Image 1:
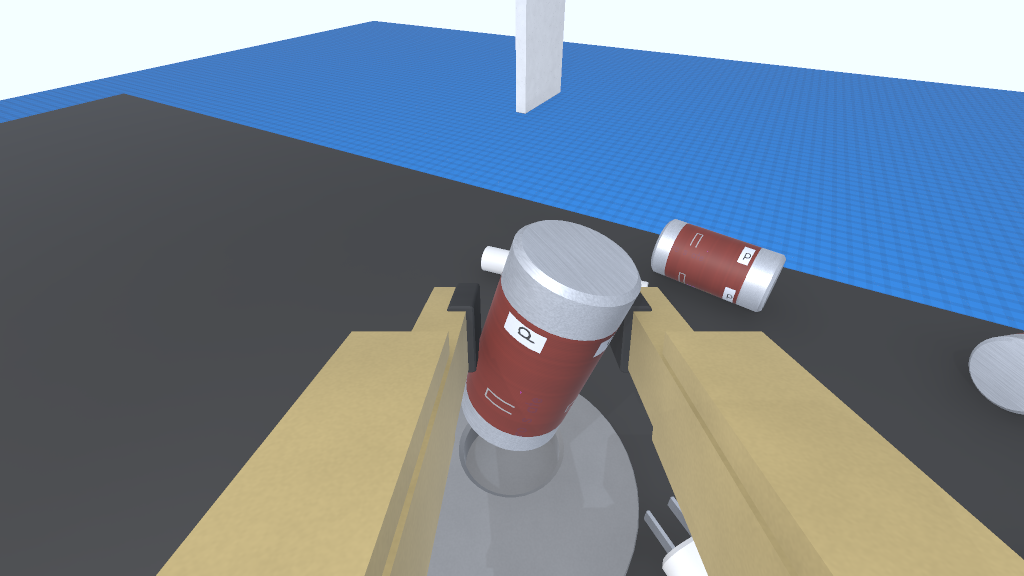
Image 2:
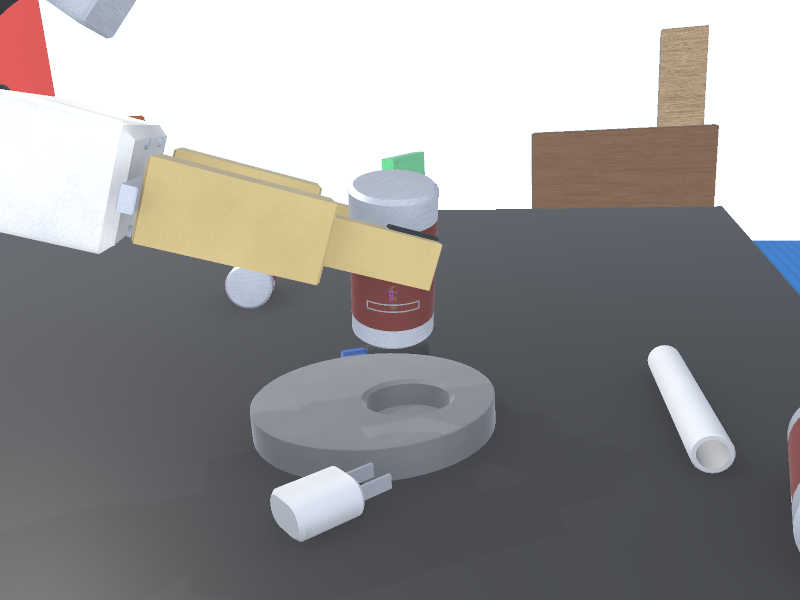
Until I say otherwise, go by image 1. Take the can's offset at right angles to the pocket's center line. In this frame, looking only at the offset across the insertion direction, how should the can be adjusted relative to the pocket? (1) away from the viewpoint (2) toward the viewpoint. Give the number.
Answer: 1

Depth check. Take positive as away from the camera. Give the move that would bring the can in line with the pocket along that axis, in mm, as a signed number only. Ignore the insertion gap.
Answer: +5.6

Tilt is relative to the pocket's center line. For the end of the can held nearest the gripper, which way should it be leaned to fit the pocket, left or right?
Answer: left

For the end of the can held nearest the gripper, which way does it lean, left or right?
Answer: right

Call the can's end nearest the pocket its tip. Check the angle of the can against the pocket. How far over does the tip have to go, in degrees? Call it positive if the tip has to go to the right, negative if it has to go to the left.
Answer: +17°
